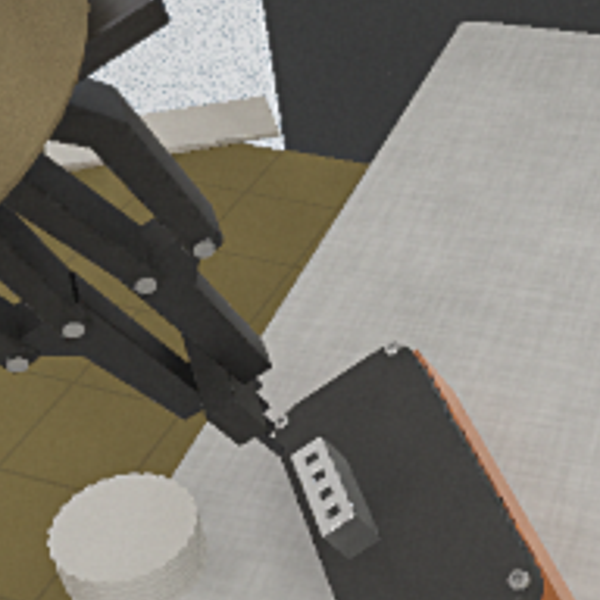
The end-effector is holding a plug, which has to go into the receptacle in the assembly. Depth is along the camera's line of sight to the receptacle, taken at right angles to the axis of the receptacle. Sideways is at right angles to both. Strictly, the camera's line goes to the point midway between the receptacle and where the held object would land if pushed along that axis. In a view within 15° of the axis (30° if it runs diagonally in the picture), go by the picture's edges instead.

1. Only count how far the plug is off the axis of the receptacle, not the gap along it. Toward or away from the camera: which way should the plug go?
Away from the camera

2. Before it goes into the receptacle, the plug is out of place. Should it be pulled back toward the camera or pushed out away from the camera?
Pushed out

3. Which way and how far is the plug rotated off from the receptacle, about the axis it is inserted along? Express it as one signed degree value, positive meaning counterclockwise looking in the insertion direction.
-4.5°

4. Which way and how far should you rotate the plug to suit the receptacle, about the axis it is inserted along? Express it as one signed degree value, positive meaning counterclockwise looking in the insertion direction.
+4.5°

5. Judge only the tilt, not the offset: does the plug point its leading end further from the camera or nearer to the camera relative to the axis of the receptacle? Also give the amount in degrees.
7.5° further

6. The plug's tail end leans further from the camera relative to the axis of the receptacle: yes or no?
no

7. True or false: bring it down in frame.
True

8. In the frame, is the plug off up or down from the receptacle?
up
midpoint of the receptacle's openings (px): [321, 483]
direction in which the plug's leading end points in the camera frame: [0.33, 0.43, 0.84]
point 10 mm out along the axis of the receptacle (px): [304, 467]
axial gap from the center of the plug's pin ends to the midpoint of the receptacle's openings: 35.7 mm
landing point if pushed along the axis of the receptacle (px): [334, 481]
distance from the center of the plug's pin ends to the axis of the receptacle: 4.6 mm
